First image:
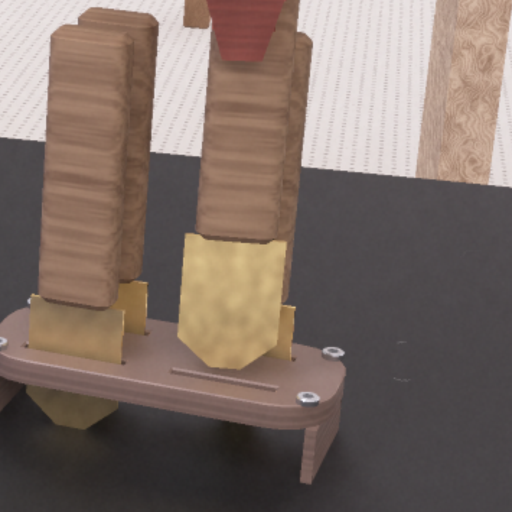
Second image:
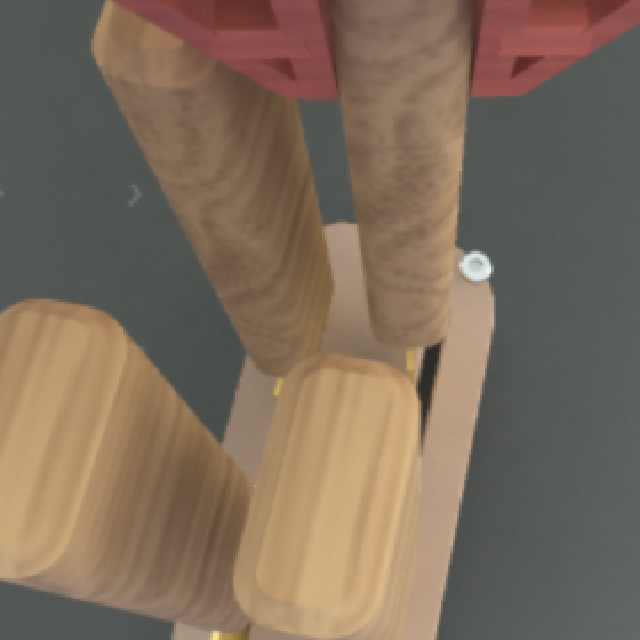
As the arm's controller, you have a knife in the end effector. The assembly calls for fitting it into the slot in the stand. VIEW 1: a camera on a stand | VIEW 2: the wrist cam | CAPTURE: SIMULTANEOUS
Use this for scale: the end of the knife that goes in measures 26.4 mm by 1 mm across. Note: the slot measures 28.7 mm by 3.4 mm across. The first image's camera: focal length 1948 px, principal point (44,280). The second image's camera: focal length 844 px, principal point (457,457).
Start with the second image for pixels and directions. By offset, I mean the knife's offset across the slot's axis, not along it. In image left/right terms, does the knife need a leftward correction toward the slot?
No
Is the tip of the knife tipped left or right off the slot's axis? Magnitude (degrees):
0 deg
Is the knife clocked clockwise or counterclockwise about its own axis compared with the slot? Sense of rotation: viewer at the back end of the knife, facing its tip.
counterclockwise
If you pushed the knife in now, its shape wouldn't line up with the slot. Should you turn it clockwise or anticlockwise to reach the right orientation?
Turn it clockwise.
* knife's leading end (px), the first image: (224,367)
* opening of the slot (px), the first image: (223,379)
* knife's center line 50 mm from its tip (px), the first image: (240,189)
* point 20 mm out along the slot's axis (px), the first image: (229,309)
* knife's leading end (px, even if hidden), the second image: (410,374)
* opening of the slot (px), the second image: (425,378)
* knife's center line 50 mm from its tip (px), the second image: (406,236)
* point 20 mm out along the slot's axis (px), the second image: (427,336)
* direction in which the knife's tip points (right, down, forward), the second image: [-0.04, 0.26, 0.97]
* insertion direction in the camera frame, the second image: [-0.04, 0.26, 0.97]
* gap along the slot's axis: 2.2 mm
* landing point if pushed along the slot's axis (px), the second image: (410,378)
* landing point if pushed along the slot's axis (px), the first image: (223,375)
